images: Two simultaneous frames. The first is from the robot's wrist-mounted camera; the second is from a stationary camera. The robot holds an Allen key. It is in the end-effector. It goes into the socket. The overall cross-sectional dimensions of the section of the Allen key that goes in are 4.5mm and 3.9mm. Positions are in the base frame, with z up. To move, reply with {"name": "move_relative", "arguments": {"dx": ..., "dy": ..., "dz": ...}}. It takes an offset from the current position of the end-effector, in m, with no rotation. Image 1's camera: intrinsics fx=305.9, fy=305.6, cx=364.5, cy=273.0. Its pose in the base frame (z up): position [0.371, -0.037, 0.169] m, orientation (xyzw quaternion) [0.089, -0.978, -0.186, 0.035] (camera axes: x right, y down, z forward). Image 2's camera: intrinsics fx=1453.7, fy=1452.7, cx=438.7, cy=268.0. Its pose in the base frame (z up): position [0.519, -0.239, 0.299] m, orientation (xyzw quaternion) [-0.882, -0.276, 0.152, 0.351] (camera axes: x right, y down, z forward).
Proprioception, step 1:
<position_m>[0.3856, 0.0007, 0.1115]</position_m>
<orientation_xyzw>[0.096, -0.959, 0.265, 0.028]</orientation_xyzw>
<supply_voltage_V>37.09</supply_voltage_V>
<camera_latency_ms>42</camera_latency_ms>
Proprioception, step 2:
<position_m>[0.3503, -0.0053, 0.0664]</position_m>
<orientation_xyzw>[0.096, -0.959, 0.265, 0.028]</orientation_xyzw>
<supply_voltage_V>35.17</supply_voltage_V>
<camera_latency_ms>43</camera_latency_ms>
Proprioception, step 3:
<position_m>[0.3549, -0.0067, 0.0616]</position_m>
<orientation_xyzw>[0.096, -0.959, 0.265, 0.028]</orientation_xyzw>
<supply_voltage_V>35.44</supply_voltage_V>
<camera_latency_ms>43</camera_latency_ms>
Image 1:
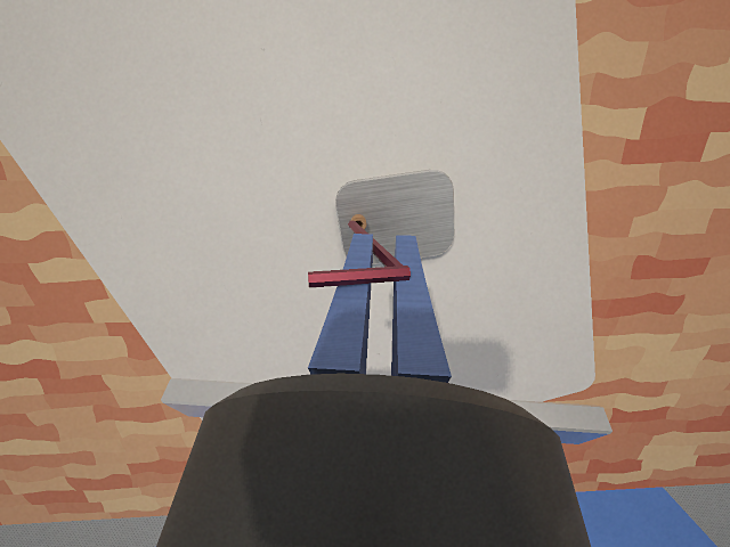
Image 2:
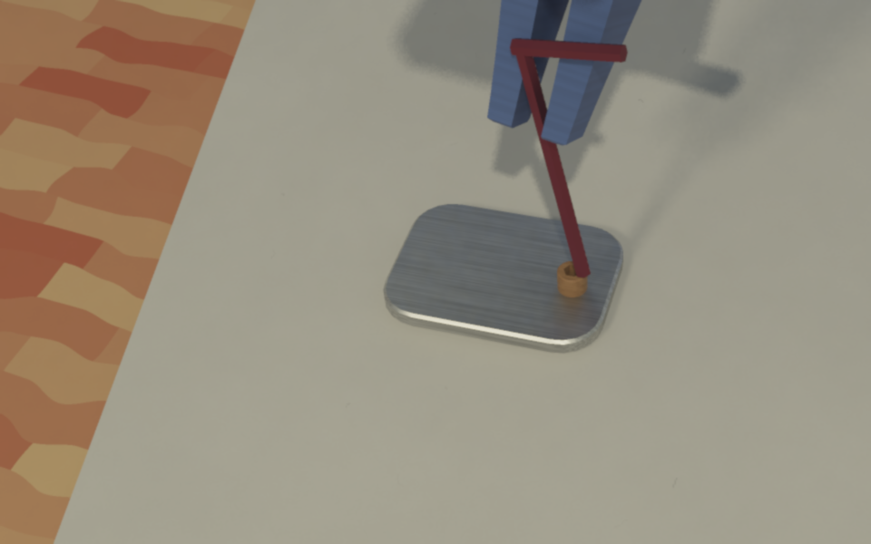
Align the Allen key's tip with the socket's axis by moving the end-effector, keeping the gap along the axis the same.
{"name": "move_relative", "arguments": {"dx": -0.0035, "dy": -0.0003, "dz": 0.0000}}
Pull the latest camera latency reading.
43 ms
